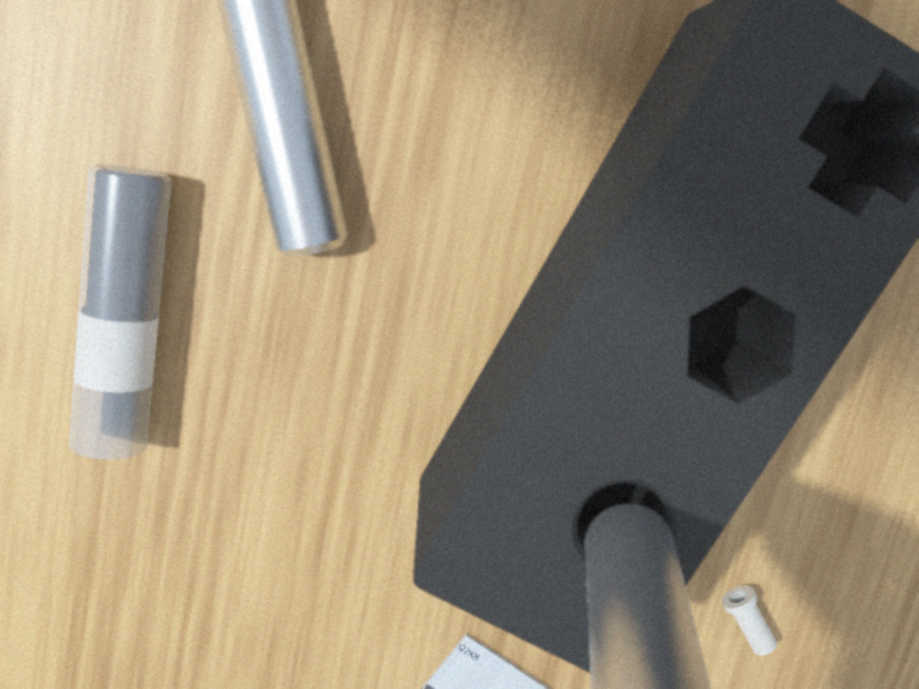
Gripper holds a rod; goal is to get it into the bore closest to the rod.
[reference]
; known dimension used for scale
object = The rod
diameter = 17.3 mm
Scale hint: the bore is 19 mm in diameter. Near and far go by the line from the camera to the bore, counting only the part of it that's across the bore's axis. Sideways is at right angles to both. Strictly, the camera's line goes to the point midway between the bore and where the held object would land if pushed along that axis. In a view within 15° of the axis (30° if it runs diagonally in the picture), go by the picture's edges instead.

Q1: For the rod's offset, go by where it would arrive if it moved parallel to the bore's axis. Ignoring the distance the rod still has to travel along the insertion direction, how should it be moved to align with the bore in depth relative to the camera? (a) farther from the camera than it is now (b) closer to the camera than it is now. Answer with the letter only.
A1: b

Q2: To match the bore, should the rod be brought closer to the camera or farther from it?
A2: Closer

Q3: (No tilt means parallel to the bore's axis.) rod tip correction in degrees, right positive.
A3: -7.0

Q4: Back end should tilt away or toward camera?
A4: away
